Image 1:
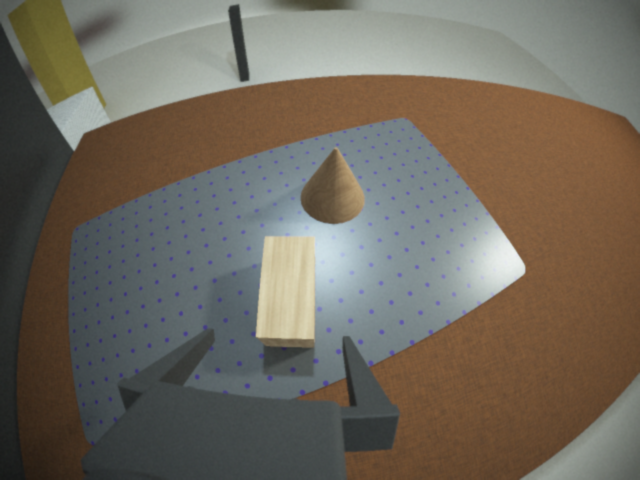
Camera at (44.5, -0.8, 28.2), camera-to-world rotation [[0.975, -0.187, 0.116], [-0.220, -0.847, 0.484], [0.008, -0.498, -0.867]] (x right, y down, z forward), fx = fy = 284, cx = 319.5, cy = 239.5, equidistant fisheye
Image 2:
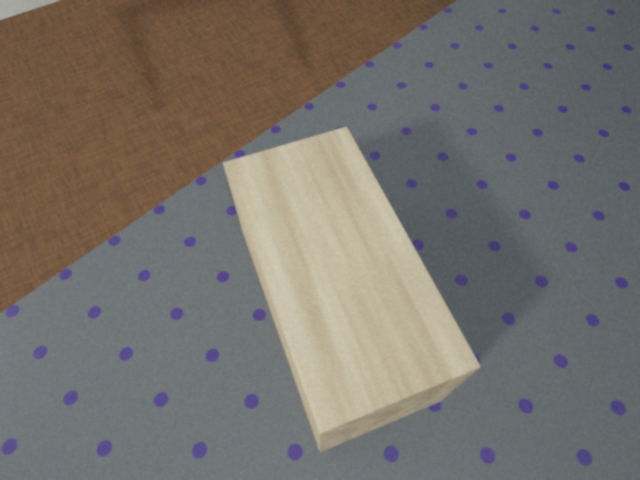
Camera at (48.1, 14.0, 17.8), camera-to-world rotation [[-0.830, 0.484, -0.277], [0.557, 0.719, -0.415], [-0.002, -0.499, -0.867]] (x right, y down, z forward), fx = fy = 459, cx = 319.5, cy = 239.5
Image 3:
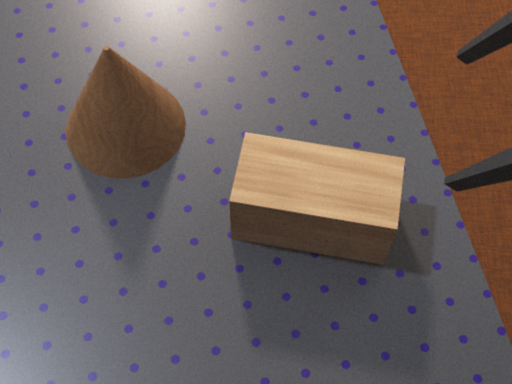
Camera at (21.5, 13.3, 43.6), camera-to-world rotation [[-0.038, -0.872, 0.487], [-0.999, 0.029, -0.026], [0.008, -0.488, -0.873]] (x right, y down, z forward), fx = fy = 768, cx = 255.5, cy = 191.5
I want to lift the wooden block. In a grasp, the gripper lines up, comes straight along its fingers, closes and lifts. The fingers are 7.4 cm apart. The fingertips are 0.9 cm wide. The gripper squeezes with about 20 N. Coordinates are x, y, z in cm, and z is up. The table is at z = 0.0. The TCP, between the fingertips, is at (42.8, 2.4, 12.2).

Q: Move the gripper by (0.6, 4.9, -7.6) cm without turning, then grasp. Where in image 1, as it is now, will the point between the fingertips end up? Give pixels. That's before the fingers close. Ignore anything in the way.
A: (285, 299)

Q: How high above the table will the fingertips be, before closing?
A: 4.6 cm

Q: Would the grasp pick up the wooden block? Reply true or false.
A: true

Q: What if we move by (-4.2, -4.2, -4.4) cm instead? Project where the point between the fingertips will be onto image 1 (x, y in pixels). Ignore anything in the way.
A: (238, 415)

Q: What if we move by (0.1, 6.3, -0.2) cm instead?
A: (262, 244)

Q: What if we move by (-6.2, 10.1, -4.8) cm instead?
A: (197, 246)

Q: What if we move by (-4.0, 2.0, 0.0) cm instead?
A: (206, 317)

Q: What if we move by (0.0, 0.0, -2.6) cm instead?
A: (281, 346)

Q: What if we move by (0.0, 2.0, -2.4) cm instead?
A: (276, 316)

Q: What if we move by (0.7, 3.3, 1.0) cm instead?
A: (276, 278)

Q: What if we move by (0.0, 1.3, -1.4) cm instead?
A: (275, 324)
